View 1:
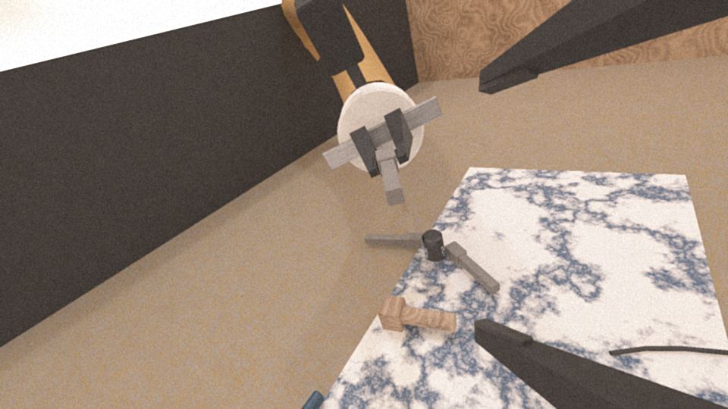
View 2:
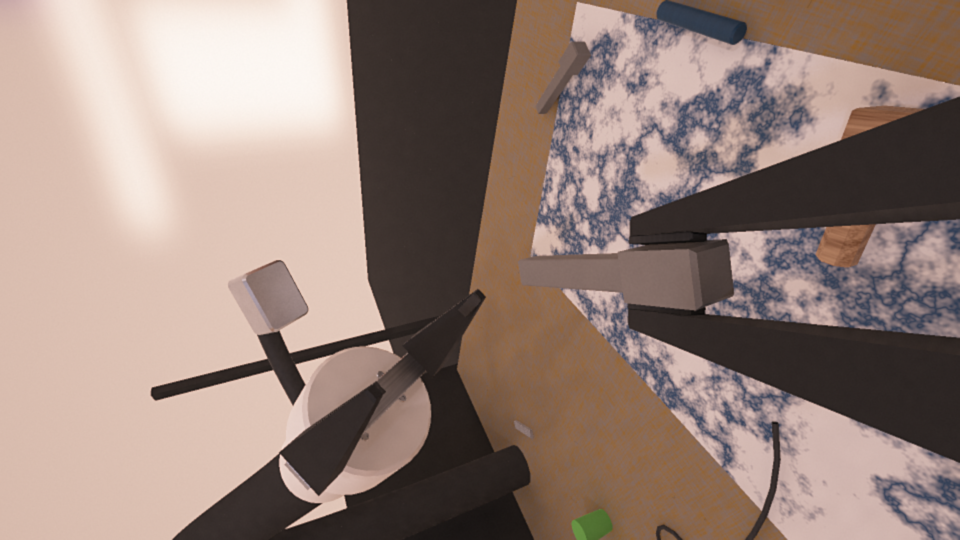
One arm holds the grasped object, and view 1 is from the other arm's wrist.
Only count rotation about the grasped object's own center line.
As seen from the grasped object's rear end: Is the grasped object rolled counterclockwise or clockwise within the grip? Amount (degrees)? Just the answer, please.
12° counterclockwise
